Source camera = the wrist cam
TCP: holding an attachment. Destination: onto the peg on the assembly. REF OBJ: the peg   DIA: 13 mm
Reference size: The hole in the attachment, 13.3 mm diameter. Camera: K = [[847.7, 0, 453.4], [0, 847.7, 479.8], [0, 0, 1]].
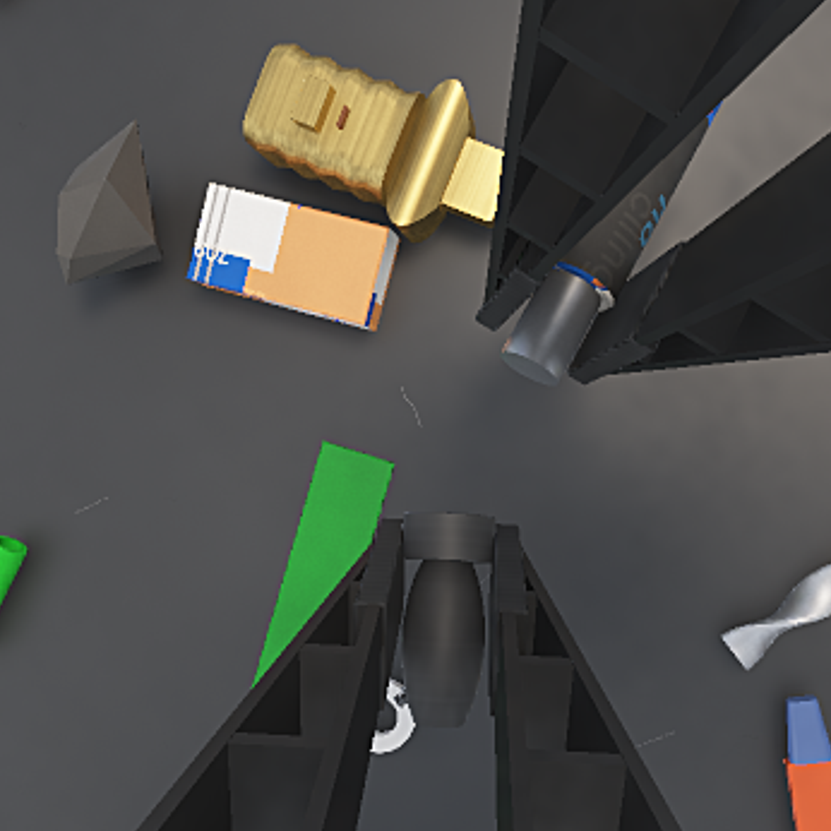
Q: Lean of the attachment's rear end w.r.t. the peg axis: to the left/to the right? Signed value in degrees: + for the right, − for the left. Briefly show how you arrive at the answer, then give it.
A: Leading end at (449, 515)
30 mm back along its center line: (441, 670)
If it were straight, that would be at (376, 651)
The difference has a component of 66.5 px to the right
At about 5.17 px/mm, that's 66.5 / 5.17 = 12.9 mm
Its rear end leans asin(12.9 / 30) = 25° that way, so its leading end points to the left
Answer: +25

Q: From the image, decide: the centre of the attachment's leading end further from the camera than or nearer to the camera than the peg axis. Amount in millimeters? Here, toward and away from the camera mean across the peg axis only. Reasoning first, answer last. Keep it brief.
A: Leading end at (449, 515), peg at (529, 368)
Gap along the axis ≈ 33.2 mm
Pushed straight on, it lands at (528, 371)
Its miss has a component of 2.9 px further from the camera
Scale that way ≈ 1.33 px/mm
Offset = 2.9 / 1.33 = 2.2 mm
Answer: further, 2.2 mm

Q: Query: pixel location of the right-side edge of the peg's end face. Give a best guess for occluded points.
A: (557, 384)

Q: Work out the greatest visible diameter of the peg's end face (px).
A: 65 px

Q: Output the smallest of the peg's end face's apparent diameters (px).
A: 17 px

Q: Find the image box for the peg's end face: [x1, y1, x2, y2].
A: [500, 351, 558, 385]

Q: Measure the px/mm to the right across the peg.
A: 5.0

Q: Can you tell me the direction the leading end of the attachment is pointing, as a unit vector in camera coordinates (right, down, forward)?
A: [0.05, -0.99, 0.12]

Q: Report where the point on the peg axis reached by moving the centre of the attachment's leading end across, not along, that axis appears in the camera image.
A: (449, 514)
